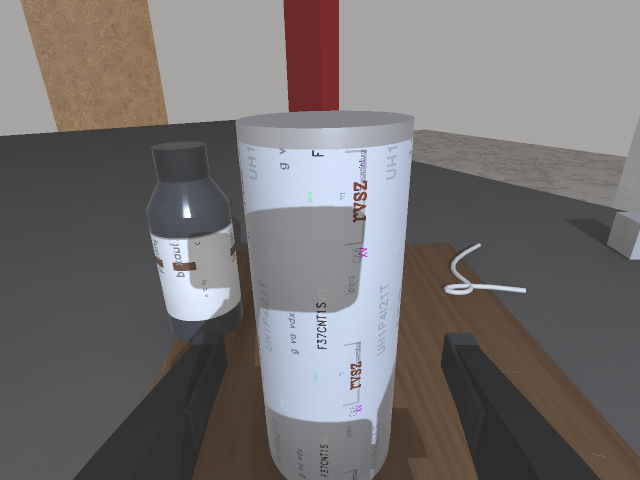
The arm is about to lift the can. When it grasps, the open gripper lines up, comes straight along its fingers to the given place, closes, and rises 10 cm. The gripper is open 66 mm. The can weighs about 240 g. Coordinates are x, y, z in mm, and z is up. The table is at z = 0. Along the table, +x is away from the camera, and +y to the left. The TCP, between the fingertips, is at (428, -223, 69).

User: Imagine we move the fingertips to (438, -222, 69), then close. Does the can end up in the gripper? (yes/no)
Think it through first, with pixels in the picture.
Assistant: Open fingertips: (227, 328) and (427, 328)
Their height above the table: 69 mm
Way in: clear.
The fingers overlap it by 10 mm from their tips.
They meet a corner or a slope.
That's too steep for friction to hold.
Answer: no

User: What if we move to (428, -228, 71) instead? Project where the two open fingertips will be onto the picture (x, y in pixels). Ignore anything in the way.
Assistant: (239, 342) and (457, 343)

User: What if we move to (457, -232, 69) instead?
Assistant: (267, 297) and (441, 297)

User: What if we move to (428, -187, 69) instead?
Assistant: (106, 351) and (319, 351)

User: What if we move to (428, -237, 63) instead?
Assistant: (272, 362) and (485, 363)

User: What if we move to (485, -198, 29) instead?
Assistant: (210, 339) and (345, 339)

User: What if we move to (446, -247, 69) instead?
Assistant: (305, 314) and (495, 314)
